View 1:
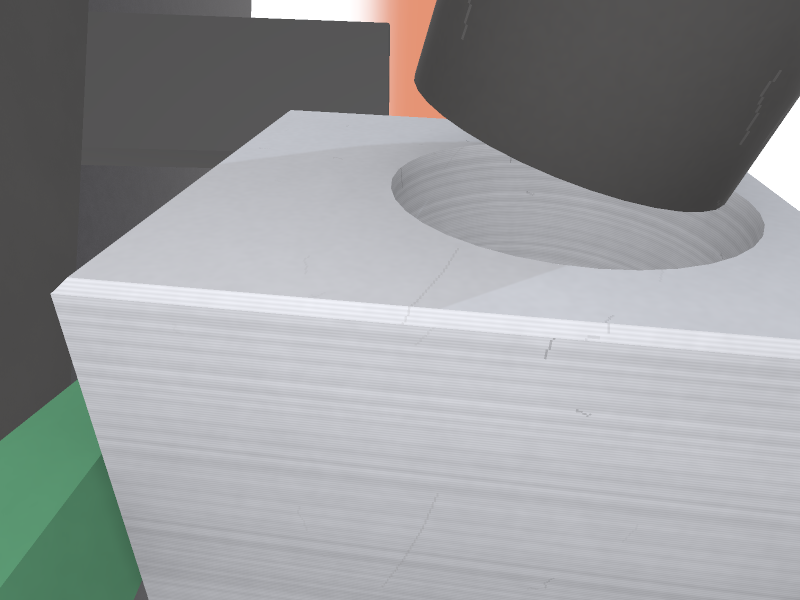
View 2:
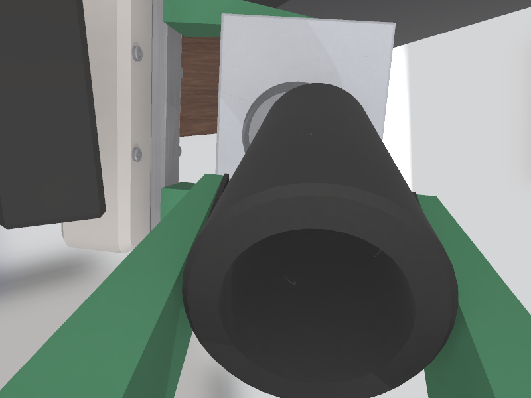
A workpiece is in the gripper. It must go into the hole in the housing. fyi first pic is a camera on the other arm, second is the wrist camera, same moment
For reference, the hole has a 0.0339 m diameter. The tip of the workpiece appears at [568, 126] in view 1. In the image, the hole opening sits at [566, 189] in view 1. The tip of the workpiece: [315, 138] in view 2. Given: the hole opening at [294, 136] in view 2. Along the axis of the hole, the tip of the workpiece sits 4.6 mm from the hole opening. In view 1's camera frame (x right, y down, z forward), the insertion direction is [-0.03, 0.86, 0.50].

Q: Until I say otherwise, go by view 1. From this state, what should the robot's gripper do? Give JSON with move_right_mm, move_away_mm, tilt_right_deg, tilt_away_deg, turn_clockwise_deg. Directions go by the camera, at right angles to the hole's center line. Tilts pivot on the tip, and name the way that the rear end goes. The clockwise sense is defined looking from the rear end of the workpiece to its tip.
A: {"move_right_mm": 0.8, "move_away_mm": -6.2, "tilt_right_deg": -16, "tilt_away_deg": 1, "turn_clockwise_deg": 0}
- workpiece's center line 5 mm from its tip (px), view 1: [591, 77]
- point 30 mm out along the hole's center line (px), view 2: [299, 136]
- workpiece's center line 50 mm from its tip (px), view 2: [314, 208]
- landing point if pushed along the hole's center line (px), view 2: [314, 138]
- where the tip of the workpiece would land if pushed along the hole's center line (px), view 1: [560, 170]
